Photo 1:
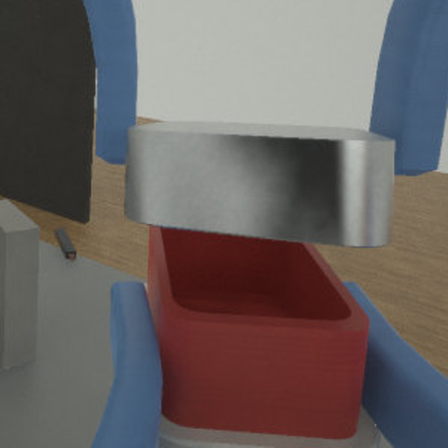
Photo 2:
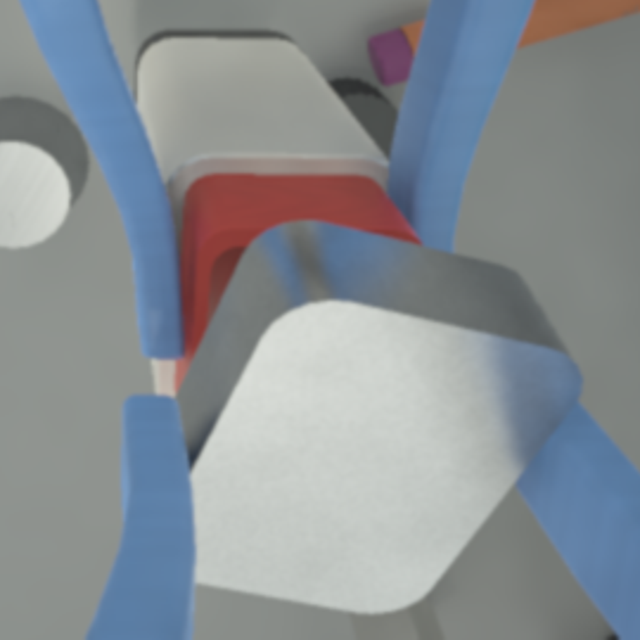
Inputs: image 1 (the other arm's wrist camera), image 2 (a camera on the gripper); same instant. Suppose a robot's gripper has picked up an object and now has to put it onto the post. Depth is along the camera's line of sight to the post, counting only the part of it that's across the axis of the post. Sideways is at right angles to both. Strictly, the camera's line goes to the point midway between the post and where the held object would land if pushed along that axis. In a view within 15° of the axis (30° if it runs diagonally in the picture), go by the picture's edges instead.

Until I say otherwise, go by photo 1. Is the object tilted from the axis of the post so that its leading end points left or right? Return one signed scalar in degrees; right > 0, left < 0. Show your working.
Leading end at [253, 206]
10 mm back along its center line: [255, 154]
If it were straight, that would be at [257, 156]
The difference has a component of 2.3 px left
At about 5.57 px/mm, that's 2.3 / 5.57 = 0.4 mm
Its back end leans asin(0.4 / 10) = 2° that way, so its leading end points right
=> 2
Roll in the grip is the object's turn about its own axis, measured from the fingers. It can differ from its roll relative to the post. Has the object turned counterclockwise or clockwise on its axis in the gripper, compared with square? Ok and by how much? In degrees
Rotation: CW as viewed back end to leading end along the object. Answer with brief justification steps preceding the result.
Across its leading end, its midline runs from [149, 197] to [373, 217]
Square in the fingers, that would run from [146, 201] to [364, 211]
So it's rolled about 16° clockwise
=> Clockwise, 16°
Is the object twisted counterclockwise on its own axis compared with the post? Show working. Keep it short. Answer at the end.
Across its leading end, its midline runs from [149, 197] to [373, 217]
Matched to the post, that would run from [146, 201] to [364, 211]
So it's rolled about 16° clockwise
=> No
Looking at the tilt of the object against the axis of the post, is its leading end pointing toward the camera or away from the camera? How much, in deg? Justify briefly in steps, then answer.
If it were straight, the object would be seen about 70° from end-on
It's seen about 80° from end-on
Its back end leans 80 - 70 = 10° away from the camera, so its leading end points toward the camera
=> Toward, 10°
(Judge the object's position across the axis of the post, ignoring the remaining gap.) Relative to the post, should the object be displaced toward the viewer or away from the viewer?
Away from the viewer
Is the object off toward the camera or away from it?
toward
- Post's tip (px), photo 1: [240, 259]
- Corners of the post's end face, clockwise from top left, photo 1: [148, 210], [292, 217], [381, 333], [163, 319]
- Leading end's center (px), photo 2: [327, 385]
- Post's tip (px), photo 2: [301, 366]
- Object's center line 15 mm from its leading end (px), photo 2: [354, 476]
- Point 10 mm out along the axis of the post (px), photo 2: [316, 407]
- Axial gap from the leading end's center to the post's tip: 14.3 mm
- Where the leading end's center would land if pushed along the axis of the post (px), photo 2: [304, 327]
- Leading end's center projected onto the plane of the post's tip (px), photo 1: [248, 276]
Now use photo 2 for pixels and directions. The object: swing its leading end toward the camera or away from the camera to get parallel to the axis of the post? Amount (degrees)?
Away, 10°
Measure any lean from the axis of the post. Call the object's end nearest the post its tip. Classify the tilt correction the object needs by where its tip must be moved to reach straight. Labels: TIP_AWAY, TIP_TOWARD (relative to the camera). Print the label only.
TIP_AWAY
